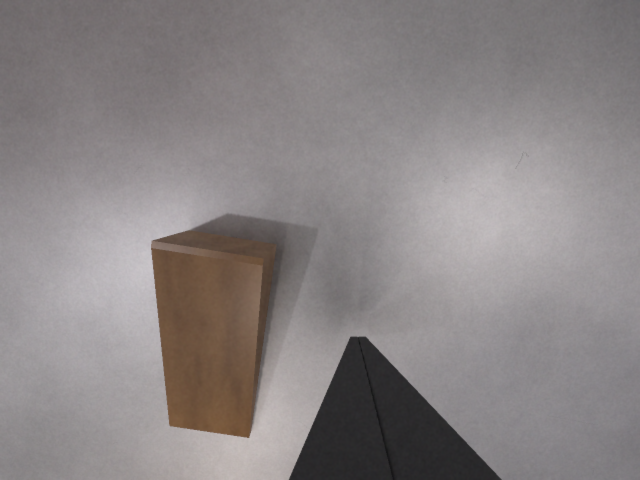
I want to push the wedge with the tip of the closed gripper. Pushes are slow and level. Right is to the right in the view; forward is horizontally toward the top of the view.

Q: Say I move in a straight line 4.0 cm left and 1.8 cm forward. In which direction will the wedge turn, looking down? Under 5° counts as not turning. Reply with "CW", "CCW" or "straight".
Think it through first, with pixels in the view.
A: The push goes from (357, 345) to (231, 292).
In the view, it goes mostly left.
The center of mass is at (216, 322). Projected to the push's height, it's at (214, 326).
The push's line passes above the center of mass.
Pushing left, above the center of mass, turns it counterclockwise.
Answer: CCW
